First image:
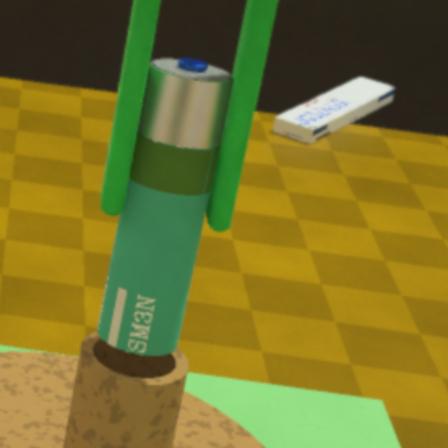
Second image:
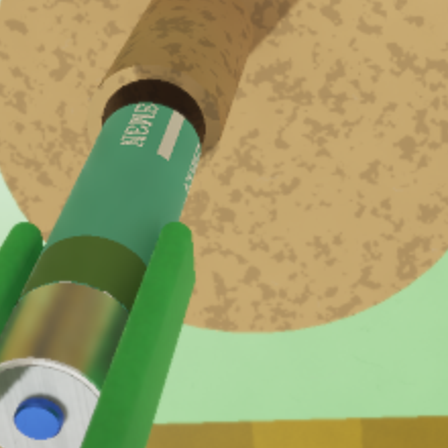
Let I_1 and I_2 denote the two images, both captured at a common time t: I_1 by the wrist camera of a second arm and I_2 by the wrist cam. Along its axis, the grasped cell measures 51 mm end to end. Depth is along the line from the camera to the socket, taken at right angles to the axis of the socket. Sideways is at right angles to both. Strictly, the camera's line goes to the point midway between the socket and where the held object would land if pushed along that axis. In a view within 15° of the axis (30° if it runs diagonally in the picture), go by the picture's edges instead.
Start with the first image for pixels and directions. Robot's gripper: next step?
Swing the grasped cell's tail end 6 deg closer to the camera, pivoting on its leading end. Shift the grasped cell 1.7 mm closer to the camera. Then slide it straight in.
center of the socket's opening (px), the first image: (134, 356)
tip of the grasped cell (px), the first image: (136, 339)
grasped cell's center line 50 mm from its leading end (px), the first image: (191, 69)
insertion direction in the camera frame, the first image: [-0.10, 0.92, 0.37]
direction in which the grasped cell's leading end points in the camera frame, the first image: [-0.14, 0.95, 0.28]
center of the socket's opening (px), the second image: (153, 126)
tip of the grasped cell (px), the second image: (150, 144)
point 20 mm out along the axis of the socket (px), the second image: (120, 196)
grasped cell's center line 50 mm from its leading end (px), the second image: (40, 414)
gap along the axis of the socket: 2.4 mm
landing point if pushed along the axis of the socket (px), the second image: (154, 137)
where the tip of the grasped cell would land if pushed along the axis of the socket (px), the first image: (134, 351)
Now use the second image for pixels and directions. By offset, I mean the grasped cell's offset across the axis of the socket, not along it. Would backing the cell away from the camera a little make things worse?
Yes
